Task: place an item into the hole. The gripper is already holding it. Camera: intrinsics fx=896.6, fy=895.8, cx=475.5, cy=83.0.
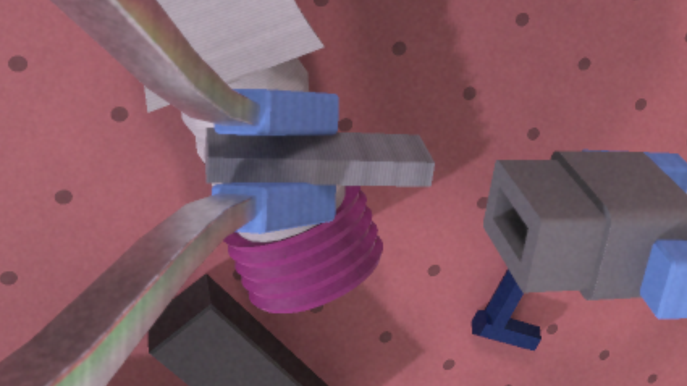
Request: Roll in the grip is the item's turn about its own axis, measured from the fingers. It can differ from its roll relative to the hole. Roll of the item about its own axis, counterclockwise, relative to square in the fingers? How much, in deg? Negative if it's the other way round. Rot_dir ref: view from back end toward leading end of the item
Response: -23
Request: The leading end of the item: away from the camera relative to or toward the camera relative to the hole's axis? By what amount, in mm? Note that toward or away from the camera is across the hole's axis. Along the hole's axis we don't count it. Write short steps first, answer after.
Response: Leading end at (424, 160), hole at (509, 223)
Gap along the axis ≈ 7.6 mm
Pushed straight in, it lands at (467, 160)
Its miss has a component of 41.9 px away from the camera
Scale that way ≈ 2.31 px/mm
Offset = 41.9 / 2.31 = 18.1 mm
Answer: Away, 18.1 mm
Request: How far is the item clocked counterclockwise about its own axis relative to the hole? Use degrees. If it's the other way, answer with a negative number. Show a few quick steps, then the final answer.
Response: Across its leading end, its midline runs from (423, 171) to (426, 148)
Matched to the hole, that would run from (422, 171) to (426, 148)
So it's rolled about 1° counterclockwise
Answer: +1
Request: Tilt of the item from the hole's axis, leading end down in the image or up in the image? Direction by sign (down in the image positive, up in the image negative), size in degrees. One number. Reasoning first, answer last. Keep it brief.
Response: Leading end at (424, 160)
30 mm back along its center line: (239, 155)
If it were straight, that would be at (239, 158)
The difference has a component of 2.9 px up in the image
At about 6.47 px/mm, that's 2.9 / 6.47 = 0.4 mm
Its back end leans asin(0.4 / 30) = 1° that way, so its leading end points down in the image
Answer: +1
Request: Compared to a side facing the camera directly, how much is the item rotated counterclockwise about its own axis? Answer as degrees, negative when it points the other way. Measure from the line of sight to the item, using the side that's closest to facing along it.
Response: -26
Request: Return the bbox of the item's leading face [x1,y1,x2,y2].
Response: [415, 134, 435, 186]
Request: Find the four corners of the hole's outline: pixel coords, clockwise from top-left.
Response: (499, 186), (528, 228), (520, 262), (492, 218)
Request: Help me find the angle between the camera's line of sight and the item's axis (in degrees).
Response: 74°
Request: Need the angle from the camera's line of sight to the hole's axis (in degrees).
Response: 67°
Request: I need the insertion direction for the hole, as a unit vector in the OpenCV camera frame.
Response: [0.93, 0.04, 0.36]
